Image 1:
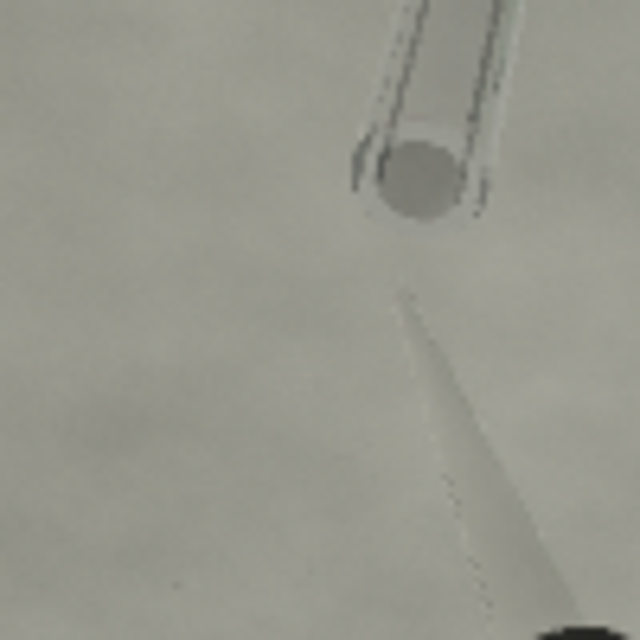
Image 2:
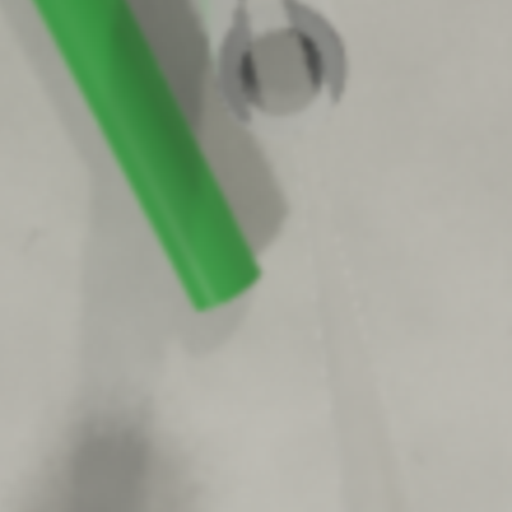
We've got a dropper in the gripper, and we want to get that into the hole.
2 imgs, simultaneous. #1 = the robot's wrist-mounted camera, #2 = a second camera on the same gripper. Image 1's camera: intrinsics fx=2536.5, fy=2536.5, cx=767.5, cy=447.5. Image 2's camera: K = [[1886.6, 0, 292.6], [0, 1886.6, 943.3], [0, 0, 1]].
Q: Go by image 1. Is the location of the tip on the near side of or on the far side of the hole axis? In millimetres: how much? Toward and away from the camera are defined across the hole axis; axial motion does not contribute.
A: 0.3 mm to the near side
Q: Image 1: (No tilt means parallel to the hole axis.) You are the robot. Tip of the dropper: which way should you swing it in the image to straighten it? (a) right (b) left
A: a
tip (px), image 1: [395, 285]
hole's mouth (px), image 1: [419, 180]
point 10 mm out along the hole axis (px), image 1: [404, 241]
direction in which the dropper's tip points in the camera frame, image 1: [-0.31, -0.53, 0.79]
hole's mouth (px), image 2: [281, 73]
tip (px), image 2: [304, 148]
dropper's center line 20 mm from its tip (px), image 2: [341, 328]
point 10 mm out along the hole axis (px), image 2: [292, 114]
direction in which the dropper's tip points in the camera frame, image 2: [-0.13, -0.86, 0.49]
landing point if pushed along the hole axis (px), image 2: [284, 74]
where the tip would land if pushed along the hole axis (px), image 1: [421, 178]
